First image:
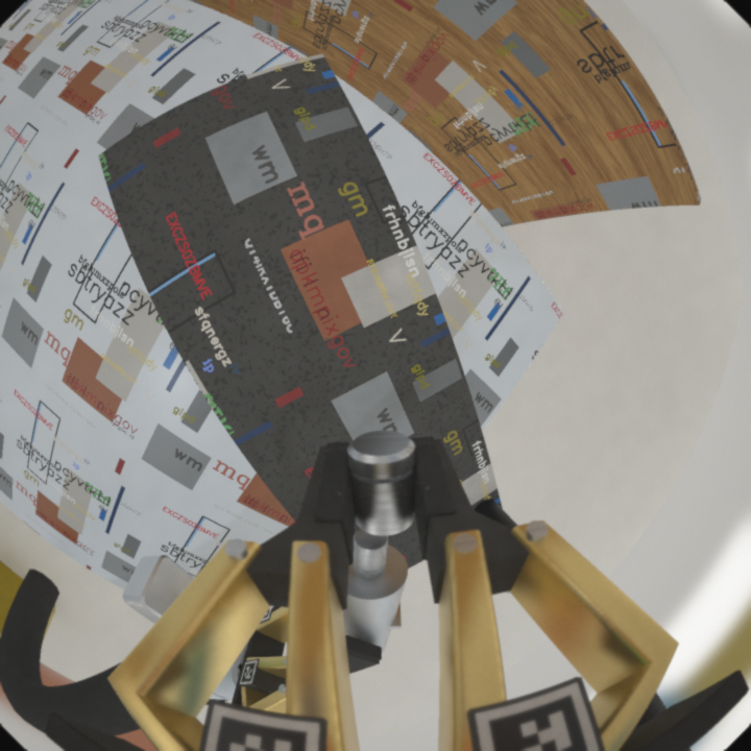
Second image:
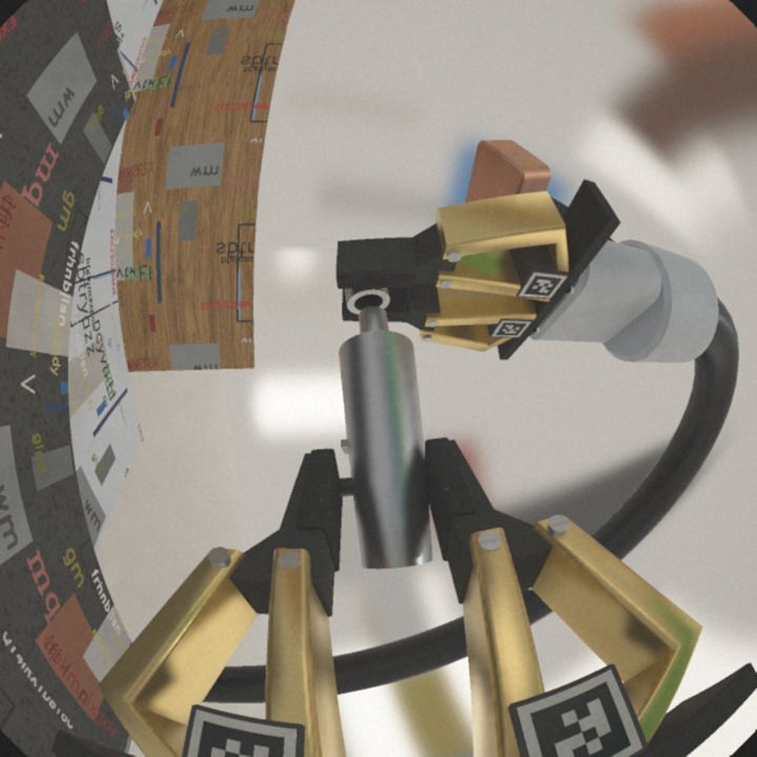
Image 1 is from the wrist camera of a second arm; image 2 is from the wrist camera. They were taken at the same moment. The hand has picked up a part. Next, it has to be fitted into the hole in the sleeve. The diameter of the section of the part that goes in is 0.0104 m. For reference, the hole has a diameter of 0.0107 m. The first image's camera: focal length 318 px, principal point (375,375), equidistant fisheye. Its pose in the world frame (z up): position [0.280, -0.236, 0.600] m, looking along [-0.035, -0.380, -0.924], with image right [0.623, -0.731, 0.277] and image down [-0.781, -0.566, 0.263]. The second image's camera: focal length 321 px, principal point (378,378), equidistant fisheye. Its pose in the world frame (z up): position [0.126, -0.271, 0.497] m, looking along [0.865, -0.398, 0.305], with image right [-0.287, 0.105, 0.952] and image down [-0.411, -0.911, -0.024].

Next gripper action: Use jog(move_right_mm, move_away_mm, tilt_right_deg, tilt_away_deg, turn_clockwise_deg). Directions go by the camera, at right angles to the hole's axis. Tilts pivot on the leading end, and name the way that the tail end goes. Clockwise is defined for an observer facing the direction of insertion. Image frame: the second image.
jog(-0.6, 4.5, 4, 6, 0)
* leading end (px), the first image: (371,537)
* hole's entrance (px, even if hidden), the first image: (384,515)
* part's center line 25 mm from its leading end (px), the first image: (368,581)
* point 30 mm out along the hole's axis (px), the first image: (388,579)
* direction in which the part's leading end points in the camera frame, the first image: [0.04, -0.94, -0.33]
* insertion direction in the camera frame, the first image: [-0.06, -0.97, -0.25]
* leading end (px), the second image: (372,314)
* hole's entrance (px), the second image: (368,302)
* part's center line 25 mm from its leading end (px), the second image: (378,374)
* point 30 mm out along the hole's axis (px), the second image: (381,372)
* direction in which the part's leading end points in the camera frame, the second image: [-0.09, -0.89, 0.44]
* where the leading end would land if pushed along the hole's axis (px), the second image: (369,296)
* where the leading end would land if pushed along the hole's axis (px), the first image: (369,517)
